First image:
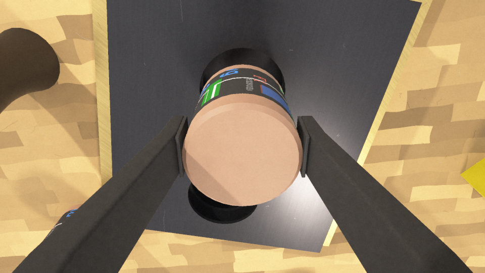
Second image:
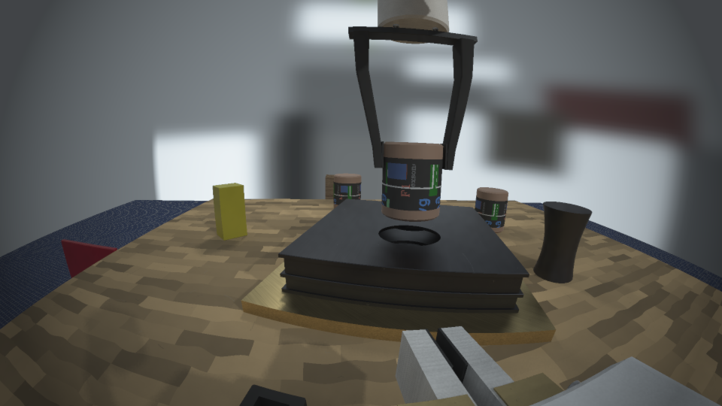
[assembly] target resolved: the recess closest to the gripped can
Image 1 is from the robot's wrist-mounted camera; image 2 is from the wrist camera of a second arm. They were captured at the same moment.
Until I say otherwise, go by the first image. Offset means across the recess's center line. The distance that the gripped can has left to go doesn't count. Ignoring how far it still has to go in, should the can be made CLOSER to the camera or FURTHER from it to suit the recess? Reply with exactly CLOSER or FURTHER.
CLOSER

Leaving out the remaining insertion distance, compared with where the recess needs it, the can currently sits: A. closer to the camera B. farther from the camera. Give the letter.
B
